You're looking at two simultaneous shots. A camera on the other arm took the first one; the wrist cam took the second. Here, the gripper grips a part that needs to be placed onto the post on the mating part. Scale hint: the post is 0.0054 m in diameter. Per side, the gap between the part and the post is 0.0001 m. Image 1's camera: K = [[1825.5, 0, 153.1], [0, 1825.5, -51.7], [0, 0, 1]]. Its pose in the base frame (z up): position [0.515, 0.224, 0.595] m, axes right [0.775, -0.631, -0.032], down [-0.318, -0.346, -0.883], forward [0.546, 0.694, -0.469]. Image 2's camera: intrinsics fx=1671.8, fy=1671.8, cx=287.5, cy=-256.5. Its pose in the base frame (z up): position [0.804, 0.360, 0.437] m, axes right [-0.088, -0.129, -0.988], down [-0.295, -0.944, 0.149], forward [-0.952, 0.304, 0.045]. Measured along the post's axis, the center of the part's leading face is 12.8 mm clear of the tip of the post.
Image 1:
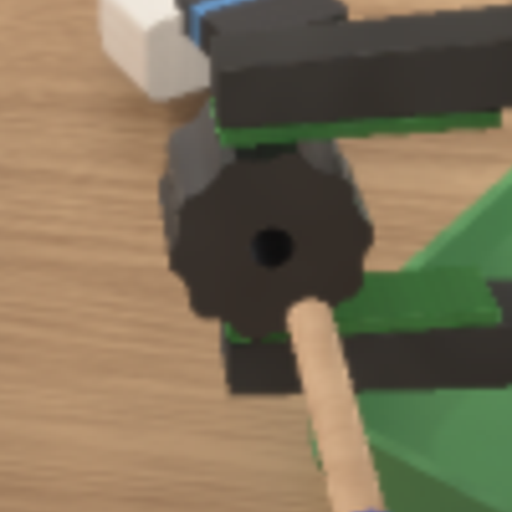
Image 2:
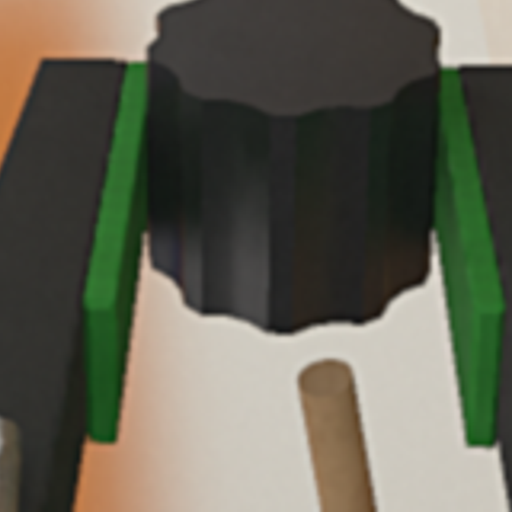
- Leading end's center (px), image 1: (271, 248)
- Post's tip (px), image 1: (309, 317)
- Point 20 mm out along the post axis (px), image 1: (284, 220)
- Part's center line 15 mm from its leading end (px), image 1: (258, 196)
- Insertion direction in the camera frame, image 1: [0.09, 0.46, -0.88]
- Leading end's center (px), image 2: (291, 243)
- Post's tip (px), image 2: (325, 377)
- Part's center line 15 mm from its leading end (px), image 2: (294, 100)
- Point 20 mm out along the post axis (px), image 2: (292, 190)
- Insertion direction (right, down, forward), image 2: [0.16, 0.95, 0.28]
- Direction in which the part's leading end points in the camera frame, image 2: [-0.02, 0.95, 0.30]
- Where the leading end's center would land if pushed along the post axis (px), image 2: (312, 360)
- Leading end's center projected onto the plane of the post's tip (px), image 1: (287, 311)
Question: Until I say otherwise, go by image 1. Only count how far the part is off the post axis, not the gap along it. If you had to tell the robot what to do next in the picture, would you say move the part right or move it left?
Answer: I'd say move it right.
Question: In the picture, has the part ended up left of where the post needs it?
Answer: Yes
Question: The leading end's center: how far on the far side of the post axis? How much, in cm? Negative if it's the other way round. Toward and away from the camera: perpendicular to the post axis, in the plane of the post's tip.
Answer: -0.17
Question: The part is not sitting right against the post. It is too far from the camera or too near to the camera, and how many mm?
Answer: Too near to the camera, by 1.7 mm.
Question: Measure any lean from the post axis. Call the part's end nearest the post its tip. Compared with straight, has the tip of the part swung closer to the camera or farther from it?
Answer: closer
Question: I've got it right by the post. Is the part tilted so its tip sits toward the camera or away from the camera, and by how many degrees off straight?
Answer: Tip toward the camera, 9.9°
